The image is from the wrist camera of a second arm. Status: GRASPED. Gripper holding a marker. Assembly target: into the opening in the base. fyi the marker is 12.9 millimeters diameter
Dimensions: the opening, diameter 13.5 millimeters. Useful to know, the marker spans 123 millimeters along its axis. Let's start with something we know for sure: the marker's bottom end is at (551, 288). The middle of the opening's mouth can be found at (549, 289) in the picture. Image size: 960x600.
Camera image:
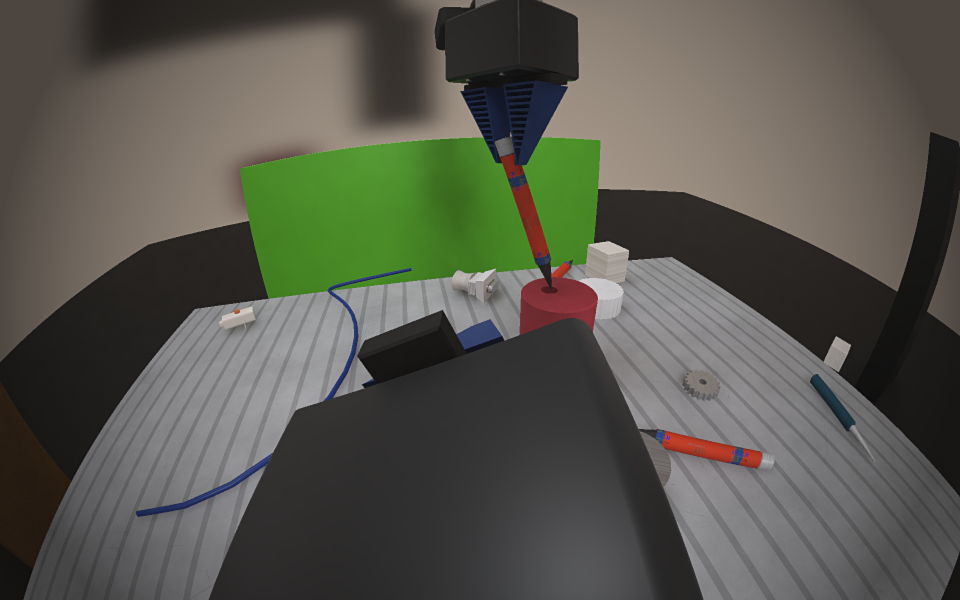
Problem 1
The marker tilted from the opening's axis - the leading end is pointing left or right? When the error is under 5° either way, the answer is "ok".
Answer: Right
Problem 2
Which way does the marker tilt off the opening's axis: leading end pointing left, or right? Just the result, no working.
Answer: Right
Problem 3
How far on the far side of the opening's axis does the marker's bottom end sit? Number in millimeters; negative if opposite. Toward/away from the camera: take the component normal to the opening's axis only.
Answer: 1.4
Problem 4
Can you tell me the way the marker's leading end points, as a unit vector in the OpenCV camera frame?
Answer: [0.34, 0.84, 0.42]
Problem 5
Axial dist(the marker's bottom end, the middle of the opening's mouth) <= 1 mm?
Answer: Yes
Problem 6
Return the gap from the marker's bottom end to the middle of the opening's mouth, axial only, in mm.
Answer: 0.4
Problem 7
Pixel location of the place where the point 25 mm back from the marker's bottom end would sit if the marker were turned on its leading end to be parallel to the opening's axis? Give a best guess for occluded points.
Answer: (553, 259)
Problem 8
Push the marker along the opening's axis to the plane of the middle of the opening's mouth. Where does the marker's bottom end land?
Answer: (551, 289)
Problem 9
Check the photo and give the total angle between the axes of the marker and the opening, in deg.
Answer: 18
